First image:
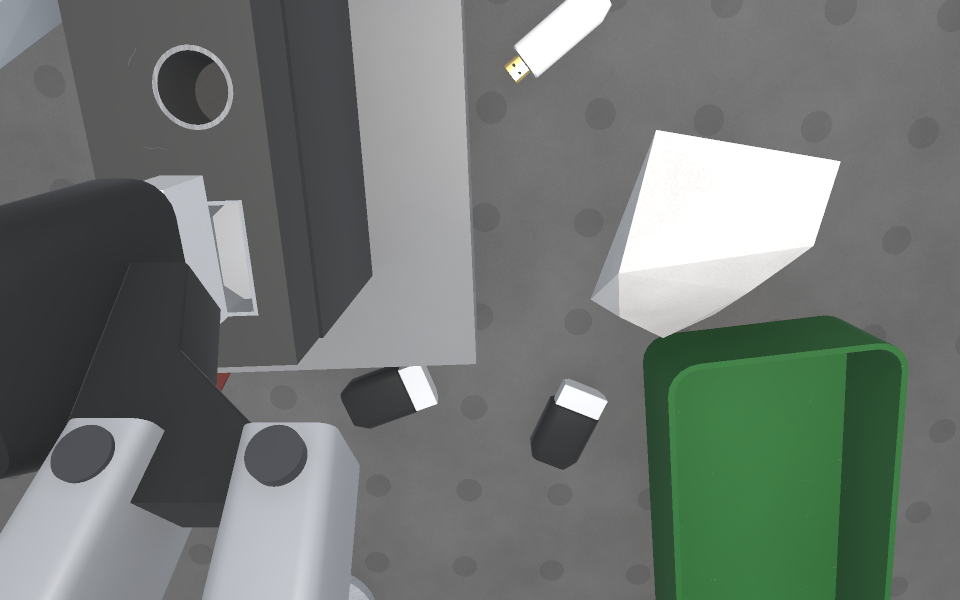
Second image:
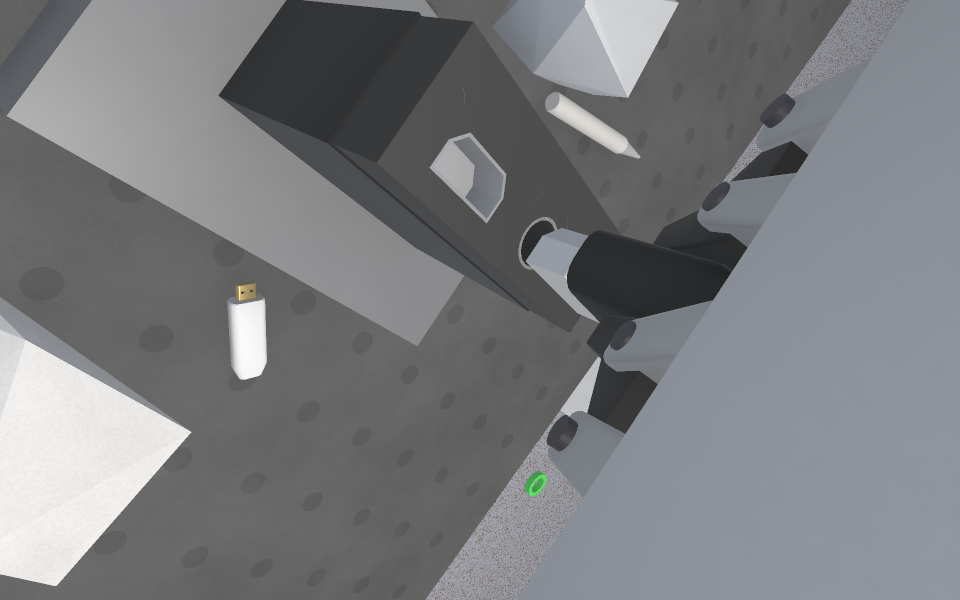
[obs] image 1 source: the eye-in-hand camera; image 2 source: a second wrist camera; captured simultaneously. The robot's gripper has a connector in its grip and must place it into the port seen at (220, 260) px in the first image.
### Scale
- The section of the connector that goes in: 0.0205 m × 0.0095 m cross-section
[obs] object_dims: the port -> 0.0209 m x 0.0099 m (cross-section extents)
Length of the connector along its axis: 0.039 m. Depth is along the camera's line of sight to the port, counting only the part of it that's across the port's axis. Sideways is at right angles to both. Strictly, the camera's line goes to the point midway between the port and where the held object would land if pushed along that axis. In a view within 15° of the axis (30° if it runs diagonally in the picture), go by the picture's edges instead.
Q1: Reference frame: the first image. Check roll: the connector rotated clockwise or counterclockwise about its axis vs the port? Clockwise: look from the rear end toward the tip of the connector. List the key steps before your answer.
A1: Across its tip, its midline runs from [168, 174] to [197, 315]
Matched to the port, that would run from [165, 175] to [199, 315]
So it's rolled about 2° clockwise
Answer: clockwise
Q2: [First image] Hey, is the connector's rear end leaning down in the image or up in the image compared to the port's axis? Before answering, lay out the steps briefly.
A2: Tip at [183, 248]
30 mm back along its center line: [17, 344]
If it were straight, that would be at [18, 309]
The difference has a component of 32.4 px down in the image
At about 11.55 px/mm, that's 32.4 / 11.55 = 2.8 mm
Its rear end leans asin(2.8 / 30) = 5° that way, so its tip points up in the image
Answer: down
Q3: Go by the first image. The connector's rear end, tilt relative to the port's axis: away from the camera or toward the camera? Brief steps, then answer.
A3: If it were straight, the connector would be seen about 29° from end-on
It's seen about 33° from end-on
Its rear end leans 33 - 29 = 4° away from the camera, so its tip points toward the camera
Answer: away
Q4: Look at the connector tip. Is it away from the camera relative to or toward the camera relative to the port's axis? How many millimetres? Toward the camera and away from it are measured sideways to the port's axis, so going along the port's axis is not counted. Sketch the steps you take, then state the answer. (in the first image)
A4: The first image: tip at [183, 248], port at [220, 260]
The second image: tip at [565, 268], port at [474, 175]
Let g be the gap along the axis, d the offset away from the first image's camera, and s the offset downward in the first image
s ≈ -3.9 mm
In the first image it looks 3.5 mm out along the axis: 0.45 g + 0.89 d + 0.03 s = 3.5
In the second image it looks 22.5 mm out along the axis: 0.69 g - 0.01 d - 0.73 s = 22.5
Solving: g = 28.3 mm, d = -10.3 mm
Answer: toward, 10.3 mm
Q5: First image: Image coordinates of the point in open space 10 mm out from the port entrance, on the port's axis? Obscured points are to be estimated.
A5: [195, 271]
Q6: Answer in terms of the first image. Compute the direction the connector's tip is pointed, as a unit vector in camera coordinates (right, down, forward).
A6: [0.03, -0.38, 0.93]
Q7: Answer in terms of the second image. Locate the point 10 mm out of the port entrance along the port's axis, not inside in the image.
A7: [506, 187]
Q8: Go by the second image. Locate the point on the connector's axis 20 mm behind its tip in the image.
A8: [651, 300]
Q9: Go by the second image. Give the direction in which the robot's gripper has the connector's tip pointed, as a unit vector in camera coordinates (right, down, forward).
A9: [-0.61, -0.31, 0.73]
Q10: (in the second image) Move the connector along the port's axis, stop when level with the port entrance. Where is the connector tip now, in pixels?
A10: [470, 224]
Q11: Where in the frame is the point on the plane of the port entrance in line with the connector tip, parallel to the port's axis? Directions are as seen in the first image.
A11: [258, 221]
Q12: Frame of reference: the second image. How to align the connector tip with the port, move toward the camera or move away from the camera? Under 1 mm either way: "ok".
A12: toward
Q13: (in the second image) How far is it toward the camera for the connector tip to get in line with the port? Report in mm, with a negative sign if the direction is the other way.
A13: 4.6
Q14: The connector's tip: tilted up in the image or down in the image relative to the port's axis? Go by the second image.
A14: down
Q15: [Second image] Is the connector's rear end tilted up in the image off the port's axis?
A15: yes
